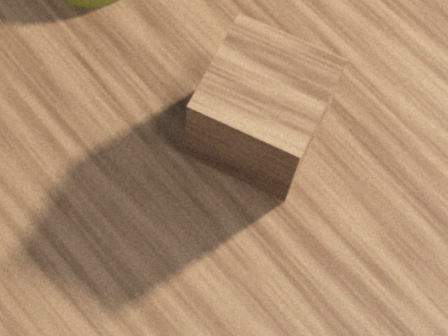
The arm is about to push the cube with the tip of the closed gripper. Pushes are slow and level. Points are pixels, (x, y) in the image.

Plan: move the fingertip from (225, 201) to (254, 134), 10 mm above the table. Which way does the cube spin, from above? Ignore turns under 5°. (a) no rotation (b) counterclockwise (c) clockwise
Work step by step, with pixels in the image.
In the image, it goes mostly up.
The center of mass is at (262, 109). Projected to the push's height, it's at (258, 125).
The push's line passes through the center of mass.
Pushing up, through the center of mass, slides it with almost no turn.
Answer: a
